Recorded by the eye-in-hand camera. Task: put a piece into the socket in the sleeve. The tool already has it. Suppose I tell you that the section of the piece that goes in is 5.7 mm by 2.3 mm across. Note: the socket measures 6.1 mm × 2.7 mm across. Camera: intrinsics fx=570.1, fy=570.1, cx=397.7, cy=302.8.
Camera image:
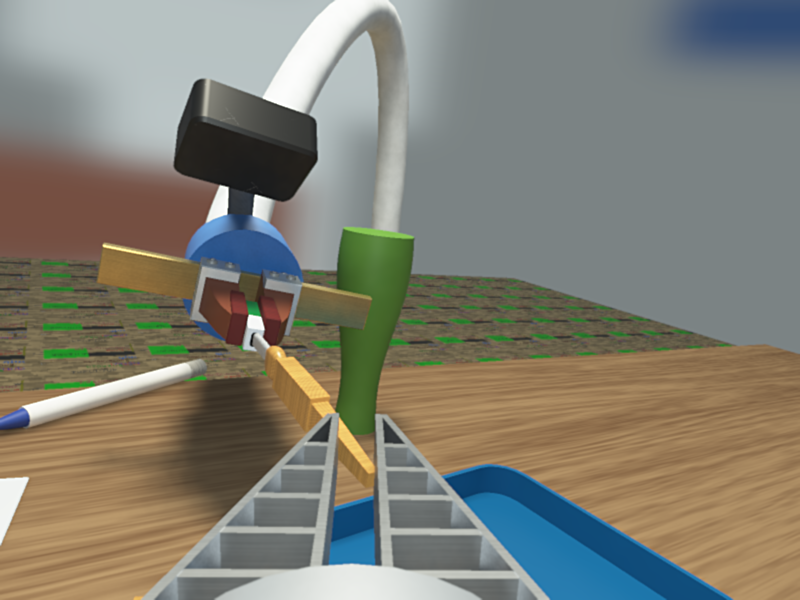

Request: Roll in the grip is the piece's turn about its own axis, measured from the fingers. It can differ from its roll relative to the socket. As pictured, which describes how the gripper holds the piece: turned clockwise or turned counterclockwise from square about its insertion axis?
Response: It's held turned clockwise from square.

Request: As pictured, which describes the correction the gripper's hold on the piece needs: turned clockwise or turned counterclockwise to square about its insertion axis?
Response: It needs to be turned counterclockwise.

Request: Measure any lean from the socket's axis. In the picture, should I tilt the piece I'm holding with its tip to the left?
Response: No

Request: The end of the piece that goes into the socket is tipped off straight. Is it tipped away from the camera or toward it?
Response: toward

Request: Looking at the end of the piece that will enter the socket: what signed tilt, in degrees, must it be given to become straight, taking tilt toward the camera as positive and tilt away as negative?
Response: -8°

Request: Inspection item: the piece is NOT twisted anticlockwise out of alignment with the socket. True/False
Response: False

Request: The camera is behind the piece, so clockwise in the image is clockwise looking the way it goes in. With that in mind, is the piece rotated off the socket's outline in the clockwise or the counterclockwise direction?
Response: It's rotated off in the counterclockwise direction.

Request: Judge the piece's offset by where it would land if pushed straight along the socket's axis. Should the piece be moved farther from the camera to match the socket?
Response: Yes

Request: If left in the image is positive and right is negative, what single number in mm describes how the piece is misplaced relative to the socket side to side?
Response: -0.8 mm
